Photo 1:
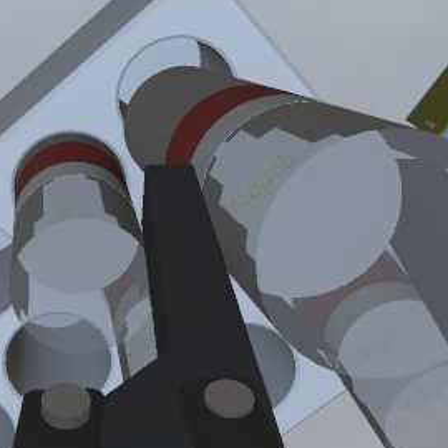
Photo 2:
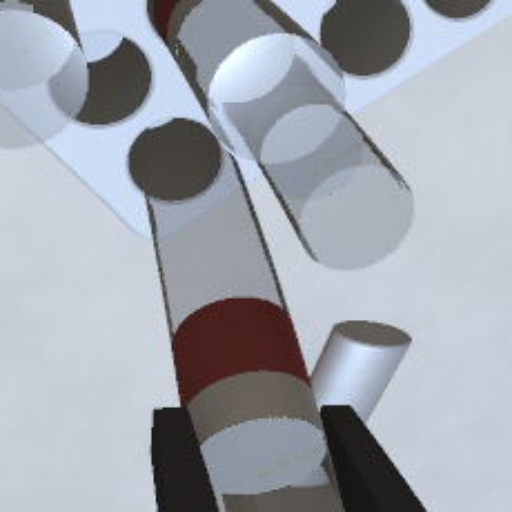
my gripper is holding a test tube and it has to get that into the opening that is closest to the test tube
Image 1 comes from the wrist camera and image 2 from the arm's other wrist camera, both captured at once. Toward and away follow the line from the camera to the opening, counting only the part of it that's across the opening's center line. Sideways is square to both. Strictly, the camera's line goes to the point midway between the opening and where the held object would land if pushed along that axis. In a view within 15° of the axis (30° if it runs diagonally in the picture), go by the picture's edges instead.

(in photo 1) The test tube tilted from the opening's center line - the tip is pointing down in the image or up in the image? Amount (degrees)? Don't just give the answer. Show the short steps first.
Tip at (182, 125)
50 mm back along its center line: (235, 159)
If it were straight, that would be at (225, 188)
The difference has a component of 29.3 px up in the image
At about 5.71 px/mm, that's 29.3 / 5.71 = 5.1 mm
Its rear end leans asin(5.1 / 50) = 6° that way, so its tip points down in the image
Answer: 6° down

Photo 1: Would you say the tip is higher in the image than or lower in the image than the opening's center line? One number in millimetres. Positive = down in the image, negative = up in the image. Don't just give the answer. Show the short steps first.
Tip at (182, 125), opening at (177, 97)
Gap along the axis ≈ 15.9 mm
Pushed straight in, it lands at (172, 110)
Its miss has a component of 13.5 px down in the image
Scale that way ≈ 4.2 px/mm
Offset = 13.5 / 4.2 = 3.2 mm
Answer: 3.2

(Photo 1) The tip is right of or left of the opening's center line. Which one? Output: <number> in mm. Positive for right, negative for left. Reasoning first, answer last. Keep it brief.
Tip at (182, 125), opening at (177, 97)
Gap along the axis ≈ 15.9 mm
Pushed straight in, it lands at (172, 110)
Its miss has a component of 4.4 px left
Scale that way ≈ 4.29 px/mm
Offset = 4.4 / 4.29 = 1.0 mm
Answer: -1.0

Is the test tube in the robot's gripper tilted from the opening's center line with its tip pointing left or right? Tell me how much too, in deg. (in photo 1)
2° left

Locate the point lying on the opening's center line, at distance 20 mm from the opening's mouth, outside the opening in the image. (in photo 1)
(190, 114)

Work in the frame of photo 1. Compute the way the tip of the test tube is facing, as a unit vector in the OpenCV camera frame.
[0.01, -0.21, 0.98]

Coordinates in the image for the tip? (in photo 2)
(191, 179)

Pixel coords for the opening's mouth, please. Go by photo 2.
(175, 162)

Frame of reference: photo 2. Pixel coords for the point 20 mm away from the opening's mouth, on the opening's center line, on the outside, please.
(189, 197)

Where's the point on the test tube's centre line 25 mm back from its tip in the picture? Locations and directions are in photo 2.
(208, 239)

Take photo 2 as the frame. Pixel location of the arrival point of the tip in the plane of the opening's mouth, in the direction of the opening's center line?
(180, 152)

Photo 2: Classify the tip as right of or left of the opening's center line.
Right
